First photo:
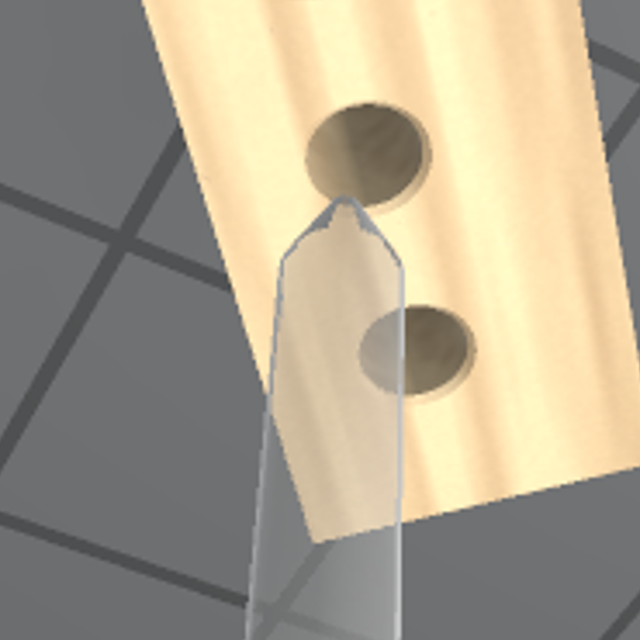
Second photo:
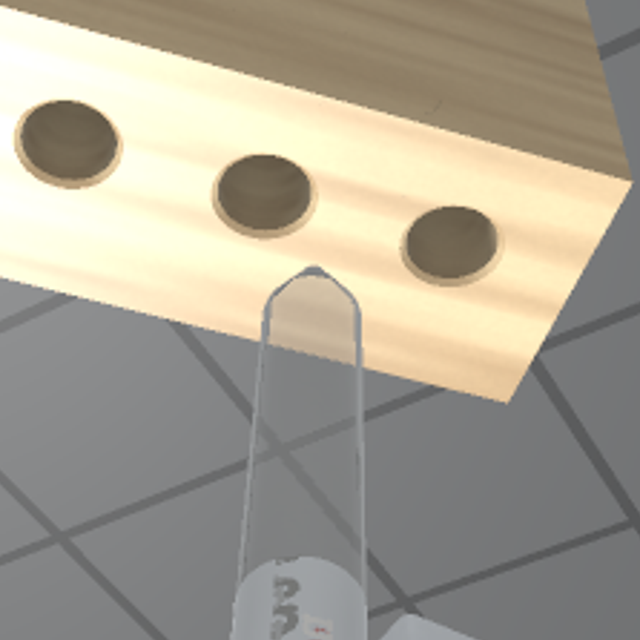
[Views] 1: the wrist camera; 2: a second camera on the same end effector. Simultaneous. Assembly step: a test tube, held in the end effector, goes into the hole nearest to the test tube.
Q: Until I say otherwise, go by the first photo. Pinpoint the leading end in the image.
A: (344, 207)
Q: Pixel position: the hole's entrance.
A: (365, 160)
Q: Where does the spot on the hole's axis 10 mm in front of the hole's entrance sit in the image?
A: (381, 226)
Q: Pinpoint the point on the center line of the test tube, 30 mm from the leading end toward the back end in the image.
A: (329, 502)
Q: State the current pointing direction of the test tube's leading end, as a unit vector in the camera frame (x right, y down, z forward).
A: [0.08, -0.66, 0.75]
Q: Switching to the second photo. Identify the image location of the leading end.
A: (313, 275)
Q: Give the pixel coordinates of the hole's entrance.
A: (264, 196)
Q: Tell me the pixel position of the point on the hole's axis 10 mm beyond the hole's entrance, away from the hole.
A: (261, 258)
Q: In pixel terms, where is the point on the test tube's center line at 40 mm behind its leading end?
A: (303, 546)
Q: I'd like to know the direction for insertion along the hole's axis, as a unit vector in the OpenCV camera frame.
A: [0.02, -0.62, 0.78]
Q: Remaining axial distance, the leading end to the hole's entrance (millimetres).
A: 13.4 mm
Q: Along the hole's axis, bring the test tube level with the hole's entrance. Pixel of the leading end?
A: (314, 191)
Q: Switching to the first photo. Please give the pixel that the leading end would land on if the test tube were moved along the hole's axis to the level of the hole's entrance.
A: (325, 119)
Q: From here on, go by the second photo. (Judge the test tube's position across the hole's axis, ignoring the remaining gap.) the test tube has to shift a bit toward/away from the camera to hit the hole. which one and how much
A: away, 0.8 mm
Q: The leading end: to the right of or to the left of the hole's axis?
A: Right
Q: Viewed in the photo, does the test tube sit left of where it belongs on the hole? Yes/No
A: No
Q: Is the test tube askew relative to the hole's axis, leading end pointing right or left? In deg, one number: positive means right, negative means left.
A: 1
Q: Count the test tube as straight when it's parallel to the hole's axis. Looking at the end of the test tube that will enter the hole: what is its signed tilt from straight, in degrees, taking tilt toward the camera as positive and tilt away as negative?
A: -10°
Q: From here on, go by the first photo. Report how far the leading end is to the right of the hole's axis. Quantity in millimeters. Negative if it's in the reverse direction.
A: -2.3
